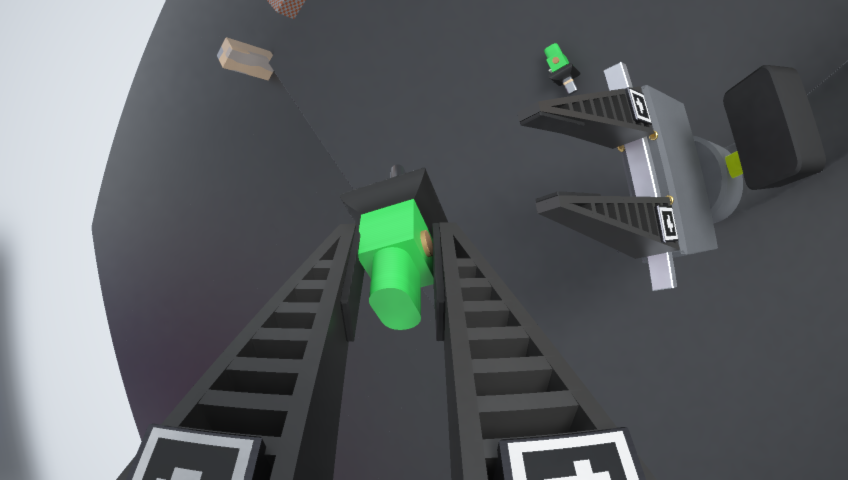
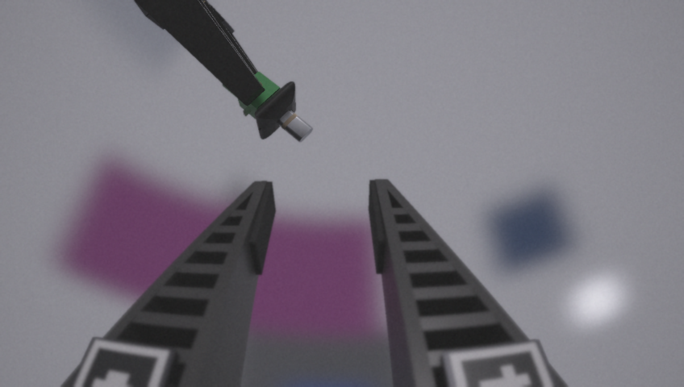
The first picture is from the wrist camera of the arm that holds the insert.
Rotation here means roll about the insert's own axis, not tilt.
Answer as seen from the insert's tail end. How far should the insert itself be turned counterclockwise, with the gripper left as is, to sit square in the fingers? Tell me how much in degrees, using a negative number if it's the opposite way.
-20
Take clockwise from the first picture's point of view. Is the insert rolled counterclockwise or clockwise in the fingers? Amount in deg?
20 degrees counterclockwise
